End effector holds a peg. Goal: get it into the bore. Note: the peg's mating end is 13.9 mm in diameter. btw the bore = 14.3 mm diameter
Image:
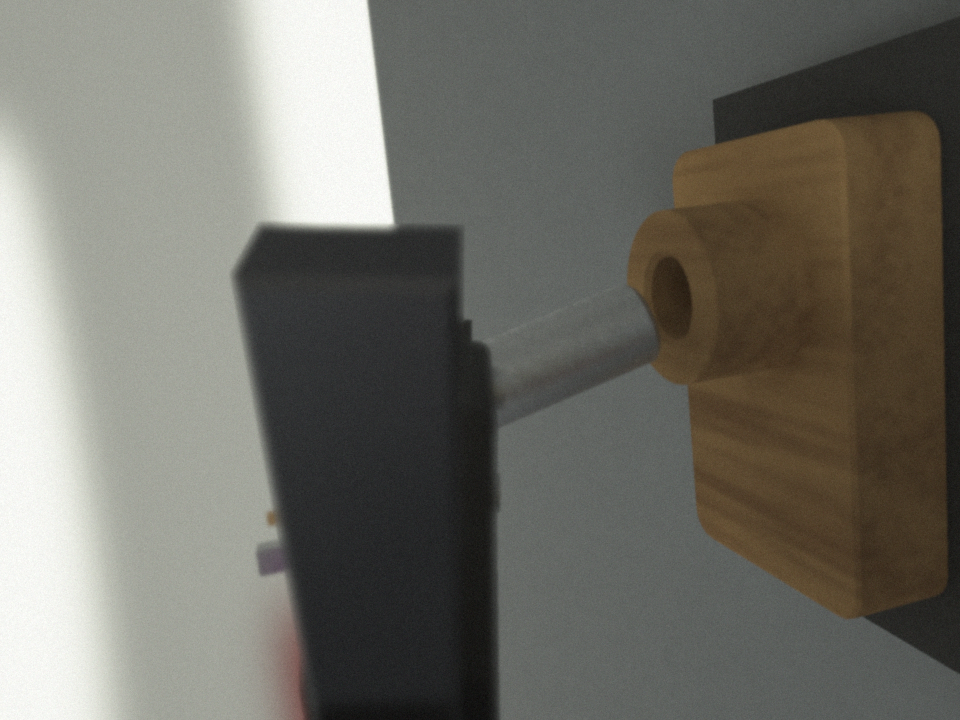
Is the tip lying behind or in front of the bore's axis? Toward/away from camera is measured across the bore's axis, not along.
In front
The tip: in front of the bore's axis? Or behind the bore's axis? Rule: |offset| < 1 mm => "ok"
In front
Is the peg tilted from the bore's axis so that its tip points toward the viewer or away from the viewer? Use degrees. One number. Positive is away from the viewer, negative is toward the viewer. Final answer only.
-8.5
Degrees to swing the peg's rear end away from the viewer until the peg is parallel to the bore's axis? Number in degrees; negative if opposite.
-8.5
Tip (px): (643, 320)
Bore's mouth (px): (666, 298)
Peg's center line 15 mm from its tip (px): (560, 355)
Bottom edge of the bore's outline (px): (672, 340)
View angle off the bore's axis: 61.4 degrees
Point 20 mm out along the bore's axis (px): (557, 315)
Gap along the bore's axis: 7 mm
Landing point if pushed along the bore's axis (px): (678, 314)
